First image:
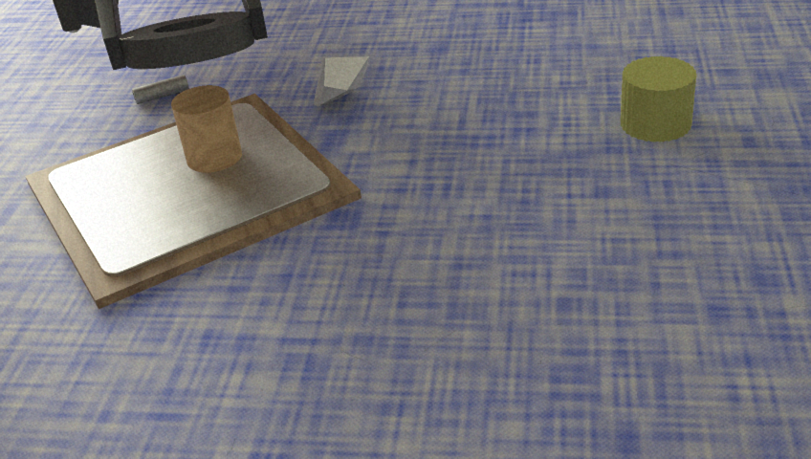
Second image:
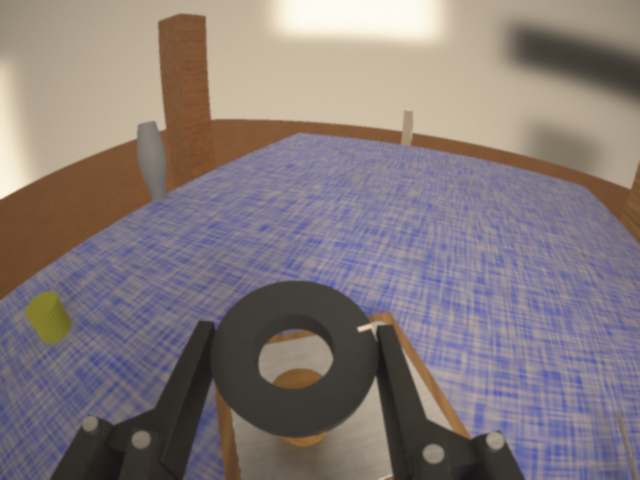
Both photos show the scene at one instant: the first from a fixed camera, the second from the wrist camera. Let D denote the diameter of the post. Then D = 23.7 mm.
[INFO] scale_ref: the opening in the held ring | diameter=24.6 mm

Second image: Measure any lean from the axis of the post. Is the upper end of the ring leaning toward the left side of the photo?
Yes

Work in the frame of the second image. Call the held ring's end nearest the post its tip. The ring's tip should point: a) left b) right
a

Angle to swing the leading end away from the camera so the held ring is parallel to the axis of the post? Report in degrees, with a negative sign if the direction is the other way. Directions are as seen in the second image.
-16
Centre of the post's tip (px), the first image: (200, 99)
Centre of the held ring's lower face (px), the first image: (190, 53)
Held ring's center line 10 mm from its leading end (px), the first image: (185, 27)
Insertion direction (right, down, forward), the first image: [0.09, 0.80, 0.60]
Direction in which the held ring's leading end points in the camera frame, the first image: [0.15, 0.92, 0.36]
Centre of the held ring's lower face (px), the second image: (295, 362)
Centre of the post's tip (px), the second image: (300, 392)
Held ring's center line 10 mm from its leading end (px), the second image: (293, 350)
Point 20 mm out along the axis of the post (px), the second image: (298, 363)
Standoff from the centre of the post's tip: 21 mm
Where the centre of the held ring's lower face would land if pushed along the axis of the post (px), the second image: (298, 393)
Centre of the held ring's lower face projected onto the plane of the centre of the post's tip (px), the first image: (202, 98)
